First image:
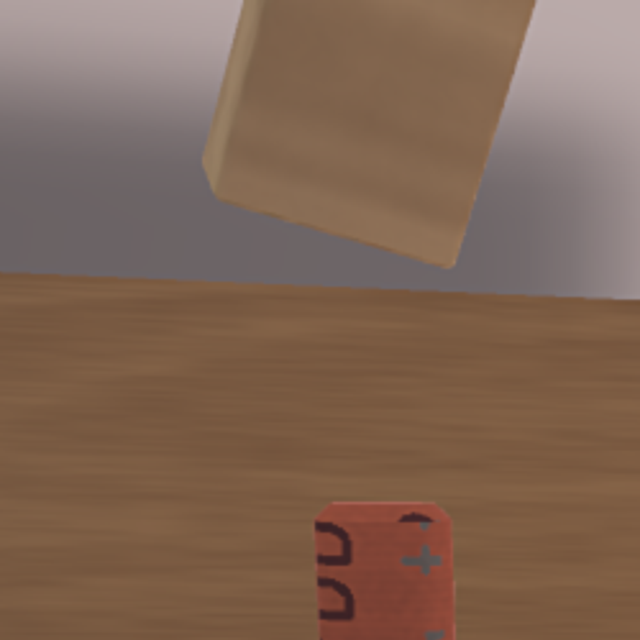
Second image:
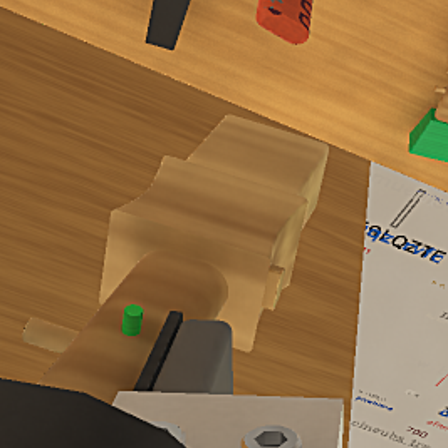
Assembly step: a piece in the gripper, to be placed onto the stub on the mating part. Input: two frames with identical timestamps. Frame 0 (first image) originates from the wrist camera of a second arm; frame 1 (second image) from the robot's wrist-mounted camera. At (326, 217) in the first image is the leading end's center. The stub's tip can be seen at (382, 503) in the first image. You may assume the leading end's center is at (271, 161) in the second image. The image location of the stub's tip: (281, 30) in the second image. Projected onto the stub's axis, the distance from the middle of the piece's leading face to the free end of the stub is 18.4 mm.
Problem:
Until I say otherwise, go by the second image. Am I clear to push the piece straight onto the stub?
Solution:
Not yet. Tilt the piece's rear end 14° right and 18° away from the camera, pivoting on its leading end. Roll it 27° clockwise, as seen from its rear end. Shift the piece 1.0 mm left and 9.0 mm toward the camera. Then slide it straight on.
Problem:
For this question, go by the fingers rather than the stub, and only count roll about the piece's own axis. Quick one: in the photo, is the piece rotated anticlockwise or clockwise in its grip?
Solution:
It's rotated clockwise in its grip.
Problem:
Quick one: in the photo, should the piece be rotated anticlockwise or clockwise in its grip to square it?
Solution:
It should be rotated anticlockwise in its grip.
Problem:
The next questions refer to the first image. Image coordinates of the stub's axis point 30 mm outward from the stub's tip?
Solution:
(364, 13)
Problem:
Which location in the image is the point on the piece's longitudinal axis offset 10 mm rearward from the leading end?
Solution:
(368, 70)
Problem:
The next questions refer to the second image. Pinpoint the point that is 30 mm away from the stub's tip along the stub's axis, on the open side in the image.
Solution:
(262, 174)
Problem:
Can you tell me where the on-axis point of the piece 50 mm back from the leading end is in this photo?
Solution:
(128, 355)
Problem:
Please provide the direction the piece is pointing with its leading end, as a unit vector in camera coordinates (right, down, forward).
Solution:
[0.19, -0.41, 0.89]
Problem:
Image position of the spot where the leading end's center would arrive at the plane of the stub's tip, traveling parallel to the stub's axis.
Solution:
(282, 77)
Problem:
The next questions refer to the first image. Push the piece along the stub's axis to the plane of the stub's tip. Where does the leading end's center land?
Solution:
(338, 493)
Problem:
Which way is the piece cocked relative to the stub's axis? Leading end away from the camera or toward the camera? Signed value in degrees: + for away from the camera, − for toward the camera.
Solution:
15
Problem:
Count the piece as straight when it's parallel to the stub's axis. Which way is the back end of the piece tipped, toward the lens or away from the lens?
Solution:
Toward the lens
